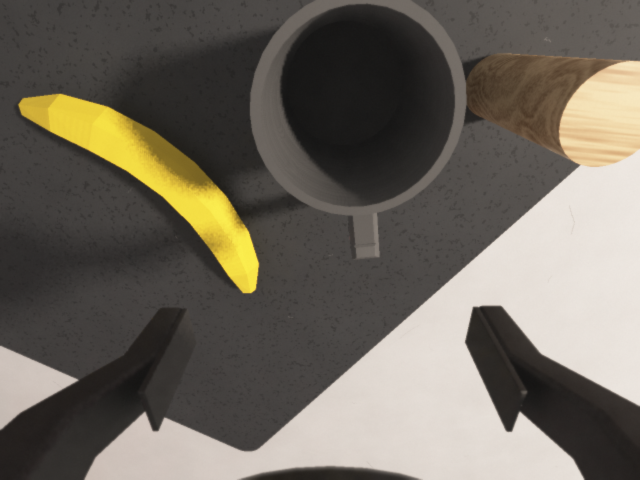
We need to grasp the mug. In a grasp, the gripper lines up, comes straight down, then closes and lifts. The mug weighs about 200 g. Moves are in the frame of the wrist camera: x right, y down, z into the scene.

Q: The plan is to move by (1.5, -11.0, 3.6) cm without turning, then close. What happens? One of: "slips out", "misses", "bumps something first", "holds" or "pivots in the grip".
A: slips out

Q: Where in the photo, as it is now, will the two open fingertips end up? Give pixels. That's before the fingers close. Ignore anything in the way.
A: (259, 35) and (468, 30)

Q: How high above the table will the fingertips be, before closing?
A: 4.8 cm

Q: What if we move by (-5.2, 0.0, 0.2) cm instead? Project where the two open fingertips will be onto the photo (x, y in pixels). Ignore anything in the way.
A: (27, 324) and (295, 322)

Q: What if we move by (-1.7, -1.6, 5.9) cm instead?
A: (199, 261) and (378, 259)

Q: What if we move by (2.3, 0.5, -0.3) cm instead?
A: (266, 344) and (551, 342)

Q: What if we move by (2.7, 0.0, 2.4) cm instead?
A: (287, 310) and (514, 309)
